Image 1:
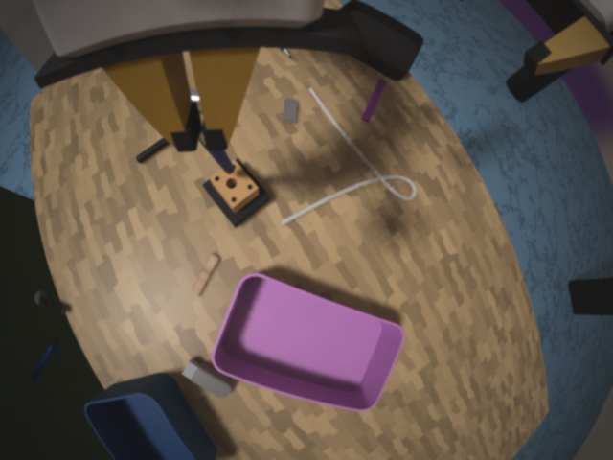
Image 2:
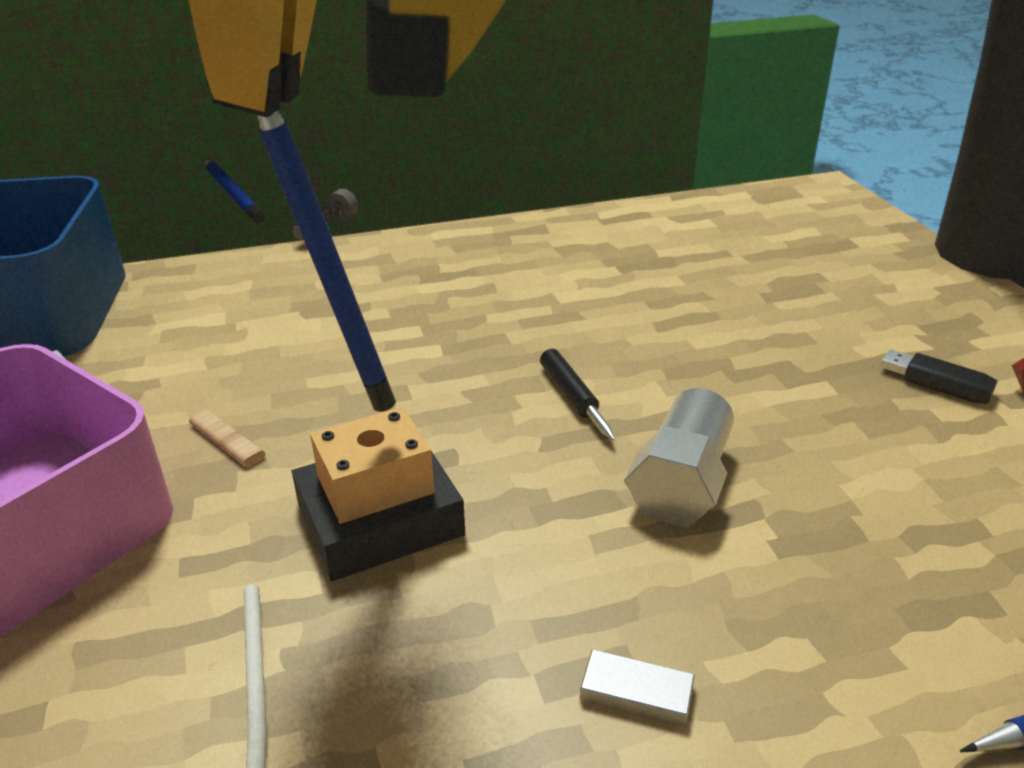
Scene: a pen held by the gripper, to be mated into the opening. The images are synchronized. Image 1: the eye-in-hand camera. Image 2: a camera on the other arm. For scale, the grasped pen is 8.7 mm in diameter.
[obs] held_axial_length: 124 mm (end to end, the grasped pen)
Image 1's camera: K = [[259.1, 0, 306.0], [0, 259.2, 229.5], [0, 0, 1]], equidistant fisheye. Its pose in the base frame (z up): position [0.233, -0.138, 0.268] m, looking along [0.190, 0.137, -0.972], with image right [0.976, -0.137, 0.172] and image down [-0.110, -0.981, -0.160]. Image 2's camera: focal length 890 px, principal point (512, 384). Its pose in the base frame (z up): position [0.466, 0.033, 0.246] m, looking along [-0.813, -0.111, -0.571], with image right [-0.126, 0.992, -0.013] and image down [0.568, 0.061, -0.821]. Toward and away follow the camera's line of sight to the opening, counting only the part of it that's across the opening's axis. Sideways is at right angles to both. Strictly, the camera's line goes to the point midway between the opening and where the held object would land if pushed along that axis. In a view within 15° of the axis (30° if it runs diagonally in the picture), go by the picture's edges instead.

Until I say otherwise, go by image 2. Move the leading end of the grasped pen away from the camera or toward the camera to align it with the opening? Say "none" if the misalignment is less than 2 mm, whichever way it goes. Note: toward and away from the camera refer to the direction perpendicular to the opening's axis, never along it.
away
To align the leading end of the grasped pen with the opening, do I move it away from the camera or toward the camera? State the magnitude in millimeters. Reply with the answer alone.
2.7 mm away
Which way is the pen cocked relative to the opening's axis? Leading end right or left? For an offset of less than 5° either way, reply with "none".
right
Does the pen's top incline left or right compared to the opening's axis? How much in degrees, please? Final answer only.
12.9° left
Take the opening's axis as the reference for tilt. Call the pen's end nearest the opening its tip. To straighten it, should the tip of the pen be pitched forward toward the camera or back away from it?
The tip should be pitched back away from the camera.
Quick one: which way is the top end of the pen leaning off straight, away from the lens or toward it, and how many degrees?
Away from the lens, 5.1°
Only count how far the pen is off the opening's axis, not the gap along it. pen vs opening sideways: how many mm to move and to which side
6.7 mm, left
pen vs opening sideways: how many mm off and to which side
6.7 mm, right
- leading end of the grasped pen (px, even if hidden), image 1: (229, 169)
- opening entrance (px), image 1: (231, 183)
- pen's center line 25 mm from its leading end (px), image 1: (226, 164)
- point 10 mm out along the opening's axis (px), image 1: (230, 179)
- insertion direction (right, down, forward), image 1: [-0.17, 0.16, 0.97]
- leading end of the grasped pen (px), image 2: (385, 406)
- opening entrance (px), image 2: (370, 438)
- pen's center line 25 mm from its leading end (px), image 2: (362, 348)
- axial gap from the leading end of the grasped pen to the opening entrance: 15.6 mm
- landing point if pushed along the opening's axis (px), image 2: (389, 440)
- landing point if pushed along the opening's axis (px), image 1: (231, 175)
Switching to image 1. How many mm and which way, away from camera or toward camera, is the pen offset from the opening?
7.0 mm away from the camera.
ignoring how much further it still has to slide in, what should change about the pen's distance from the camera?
make it closer
